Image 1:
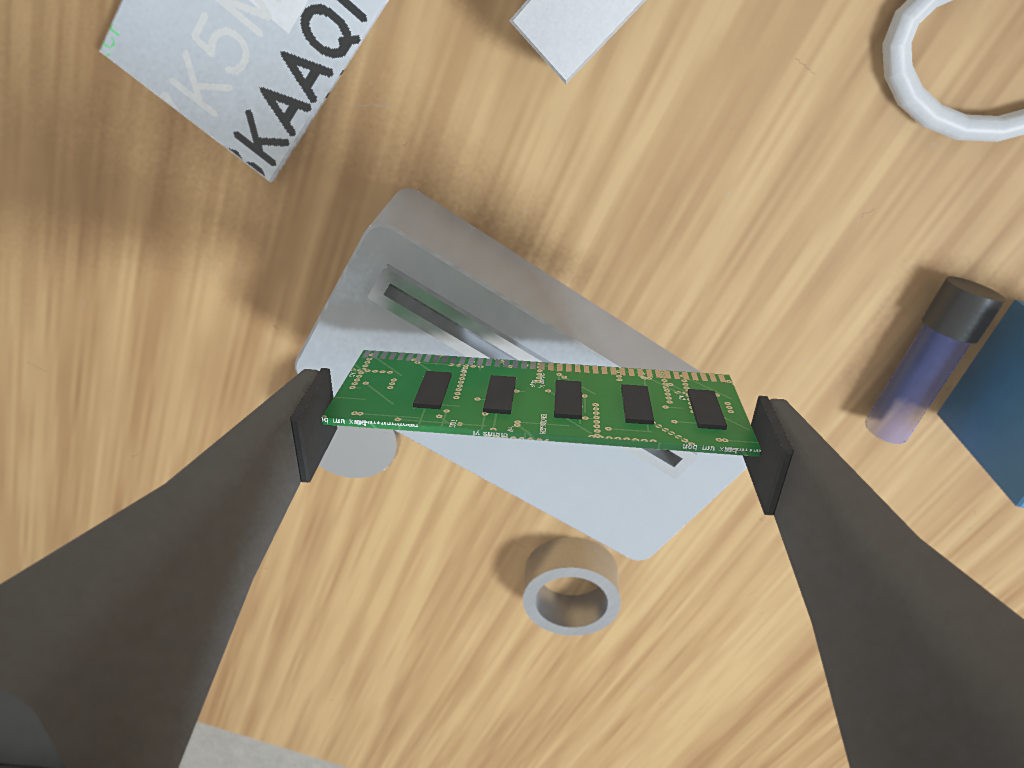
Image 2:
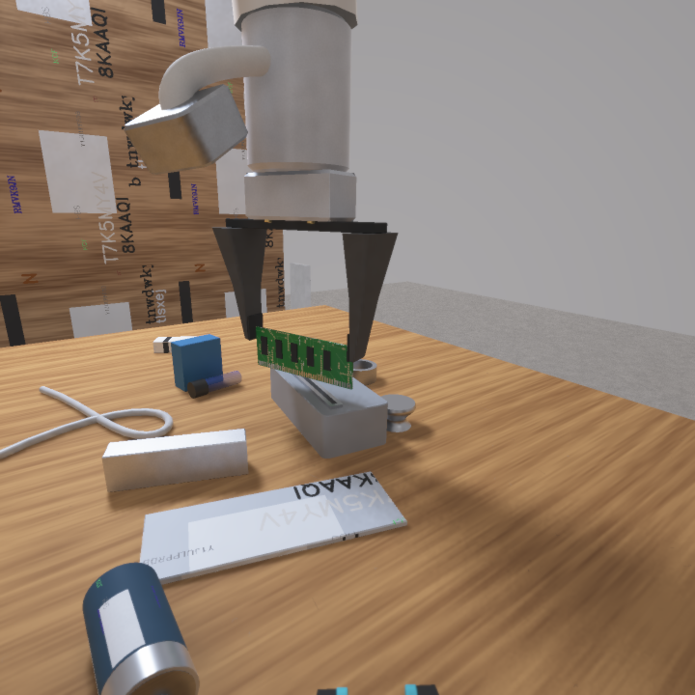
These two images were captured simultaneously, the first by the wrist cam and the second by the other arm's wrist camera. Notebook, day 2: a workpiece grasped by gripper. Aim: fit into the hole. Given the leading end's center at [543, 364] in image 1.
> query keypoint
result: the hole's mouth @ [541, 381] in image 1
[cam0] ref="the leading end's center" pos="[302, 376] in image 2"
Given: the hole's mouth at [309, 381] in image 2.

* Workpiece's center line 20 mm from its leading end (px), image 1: [539, 409]
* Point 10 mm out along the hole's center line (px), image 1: [539, 402]
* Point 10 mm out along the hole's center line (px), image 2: [309, 368]
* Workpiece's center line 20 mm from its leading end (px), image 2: [301, 349]
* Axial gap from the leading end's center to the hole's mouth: 6.8 mm
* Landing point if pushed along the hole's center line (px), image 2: [302, 385]
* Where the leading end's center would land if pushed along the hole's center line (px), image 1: [544, 350]
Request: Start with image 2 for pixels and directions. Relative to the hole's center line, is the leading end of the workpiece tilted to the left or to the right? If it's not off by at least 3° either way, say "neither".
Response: neither
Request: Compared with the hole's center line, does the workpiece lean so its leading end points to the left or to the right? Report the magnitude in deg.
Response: 1° right
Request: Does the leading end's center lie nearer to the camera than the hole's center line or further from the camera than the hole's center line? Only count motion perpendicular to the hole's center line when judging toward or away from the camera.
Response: Nearer
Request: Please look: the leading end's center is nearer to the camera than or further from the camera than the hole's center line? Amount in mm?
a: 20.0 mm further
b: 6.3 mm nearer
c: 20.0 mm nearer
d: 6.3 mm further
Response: b
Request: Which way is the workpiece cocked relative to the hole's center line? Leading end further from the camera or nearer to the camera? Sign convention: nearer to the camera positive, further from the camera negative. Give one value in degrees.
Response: -2
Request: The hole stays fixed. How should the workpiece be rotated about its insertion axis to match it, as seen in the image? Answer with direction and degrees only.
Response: clockwise 31 degrees
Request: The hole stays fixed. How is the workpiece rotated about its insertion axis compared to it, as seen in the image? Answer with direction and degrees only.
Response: counterclockwise 31 degrees
